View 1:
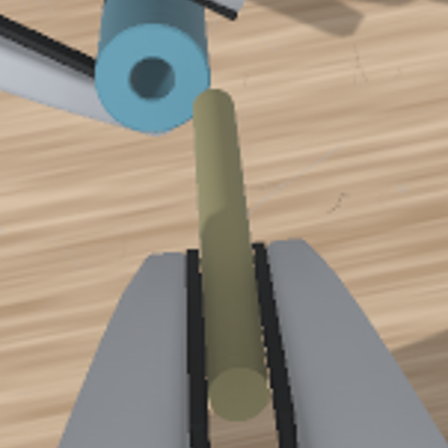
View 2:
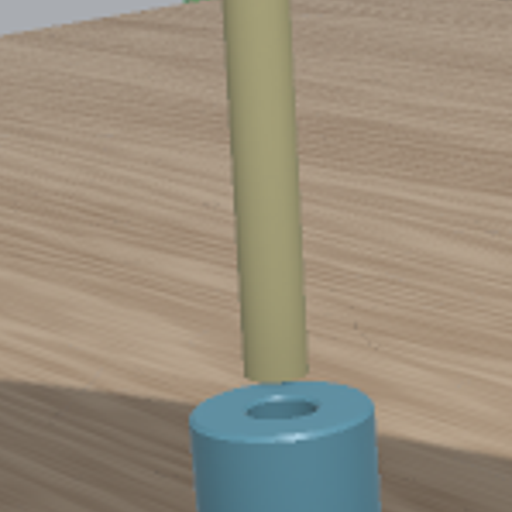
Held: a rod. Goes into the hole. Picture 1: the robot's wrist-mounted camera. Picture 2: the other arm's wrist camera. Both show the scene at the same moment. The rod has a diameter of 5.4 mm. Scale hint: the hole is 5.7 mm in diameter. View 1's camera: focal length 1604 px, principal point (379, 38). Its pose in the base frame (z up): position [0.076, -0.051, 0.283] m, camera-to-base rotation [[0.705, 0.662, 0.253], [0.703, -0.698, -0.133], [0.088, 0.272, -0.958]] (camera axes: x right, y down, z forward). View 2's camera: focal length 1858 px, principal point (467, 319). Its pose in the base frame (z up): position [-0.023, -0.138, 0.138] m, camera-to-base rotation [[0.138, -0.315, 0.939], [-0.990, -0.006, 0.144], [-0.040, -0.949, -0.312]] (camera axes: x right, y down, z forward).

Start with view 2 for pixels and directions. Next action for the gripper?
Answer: Move the rod 0.87 cm toward the camera. Then push it straight in.

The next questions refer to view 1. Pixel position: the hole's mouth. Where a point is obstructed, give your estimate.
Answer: (152, 79)

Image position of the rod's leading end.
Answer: (213, 108)

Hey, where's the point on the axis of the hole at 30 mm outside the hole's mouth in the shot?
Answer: (151, 166)

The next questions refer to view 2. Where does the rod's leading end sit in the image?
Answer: (276, 373)

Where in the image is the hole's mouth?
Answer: (281, 407)

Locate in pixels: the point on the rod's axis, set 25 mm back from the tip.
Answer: (260, 75)

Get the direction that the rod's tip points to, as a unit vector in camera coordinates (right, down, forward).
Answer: [0.03, 0.97, 0.25]

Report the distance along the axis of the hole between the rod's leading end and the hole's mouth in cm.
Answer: 0.02 cm

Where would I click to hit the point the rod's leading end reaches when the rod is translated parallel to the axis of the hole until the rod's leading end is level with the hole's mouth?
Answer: (276, 375)

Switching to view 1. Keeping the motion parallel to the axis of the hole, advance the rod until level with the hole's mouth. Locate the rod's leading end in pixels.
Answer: (213, 107)

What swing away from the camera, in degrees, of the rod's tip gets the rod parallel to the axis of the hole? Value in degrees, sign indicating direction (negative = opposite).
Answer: 1.3

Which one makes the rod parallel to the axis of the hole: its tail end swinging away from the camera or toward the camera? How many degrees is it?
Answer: Toward, 1.3°
